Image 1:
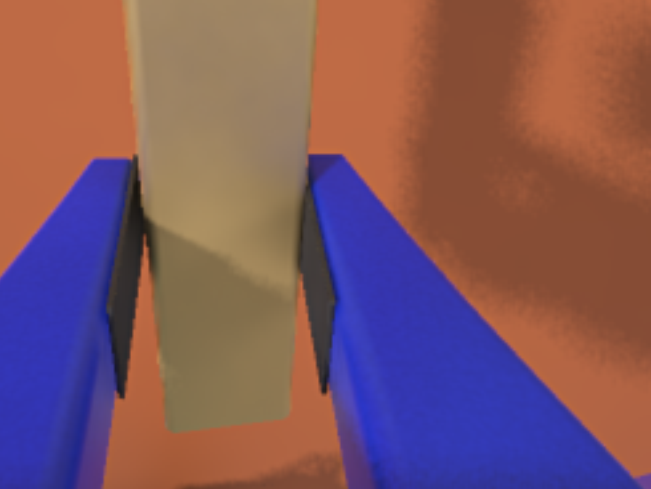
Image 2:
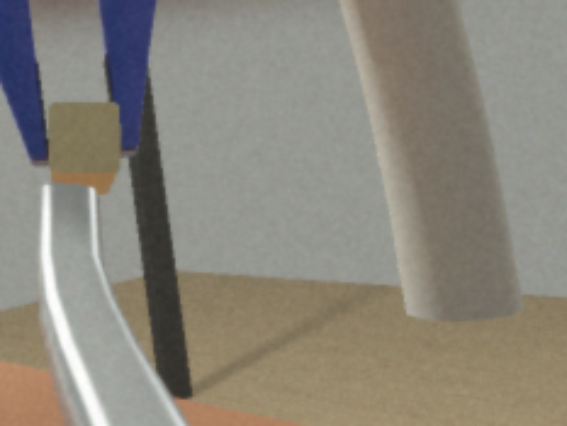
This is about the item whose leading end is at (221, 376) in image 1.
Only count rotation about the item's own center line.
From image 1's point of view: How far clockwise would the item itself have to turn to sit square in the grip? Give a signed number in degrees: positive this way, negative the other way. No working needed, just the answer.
7
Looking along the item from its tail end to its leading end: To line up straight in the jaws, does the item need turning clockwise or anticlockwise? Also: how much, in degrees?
Clockwise, 7°
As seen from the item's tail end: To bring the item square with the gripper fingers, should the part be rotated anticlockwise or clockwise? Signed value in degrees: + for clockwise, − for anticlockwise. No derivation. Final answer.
7
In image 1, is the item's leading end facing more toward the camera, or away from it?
Away
